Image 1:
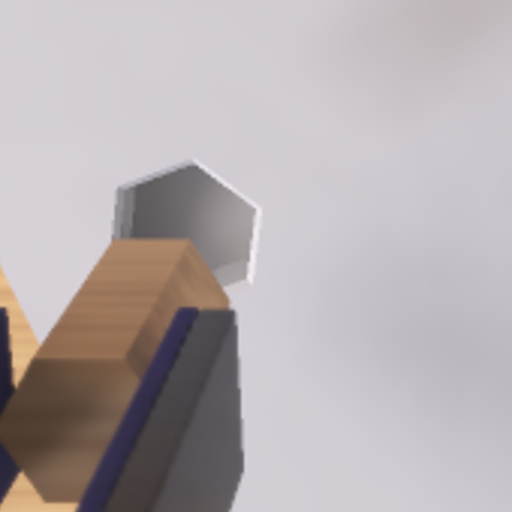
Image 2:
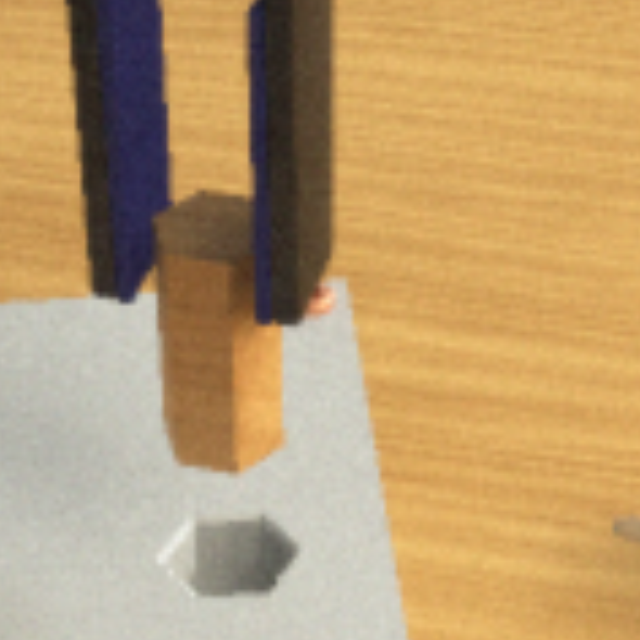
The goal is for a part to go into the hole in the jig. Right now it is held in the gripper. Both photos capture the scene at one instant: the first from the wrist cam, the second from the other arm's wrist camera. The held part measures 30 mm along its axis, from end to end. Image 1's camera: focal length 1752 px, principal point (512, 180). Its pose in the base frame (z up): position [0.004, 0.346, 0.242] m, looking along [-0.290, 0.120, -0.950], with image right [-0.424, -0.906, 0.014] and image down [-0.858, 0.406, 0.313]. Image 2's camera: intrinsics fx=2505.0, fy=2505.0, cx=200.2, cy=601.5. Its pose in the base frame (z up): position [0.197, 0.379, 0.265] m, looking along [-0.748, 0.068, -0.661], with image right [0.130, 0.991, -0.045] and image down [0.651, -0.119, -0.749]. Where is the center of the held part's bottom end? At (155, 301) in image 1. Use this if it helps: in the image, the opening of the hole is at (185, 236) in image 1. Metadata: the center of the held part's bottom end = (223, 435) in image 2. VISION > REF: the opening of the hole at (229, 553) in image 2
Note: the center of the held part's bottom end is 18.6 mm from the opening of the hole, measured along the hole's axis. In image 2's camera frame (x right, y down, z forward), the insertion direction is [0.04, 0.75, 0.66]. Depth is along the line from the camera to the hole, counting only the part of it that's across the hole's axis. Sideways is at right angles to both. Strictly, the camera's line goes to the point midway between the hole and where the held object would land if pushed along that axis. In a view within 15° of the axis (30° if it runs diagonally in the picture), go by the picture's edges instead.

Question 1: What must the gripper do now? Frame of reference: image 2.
Roll the part 21° counterclockwise, as seen from its tail end. Then guide it straight in.
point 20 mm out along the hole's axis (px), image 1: (152, 306)
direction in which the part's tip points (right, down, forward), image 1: [0.00, -0.29, 0.96]
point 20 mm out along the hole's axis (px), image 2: (223, 427)
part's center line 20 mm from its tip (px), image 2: (218, 301)
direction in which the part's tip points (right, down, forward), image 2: [0.04, 0.73, 0.68]
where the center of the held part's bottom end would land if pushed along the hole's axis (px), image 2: (229, 553)
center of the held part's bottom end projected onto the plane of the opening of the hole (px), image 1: (185, 237)
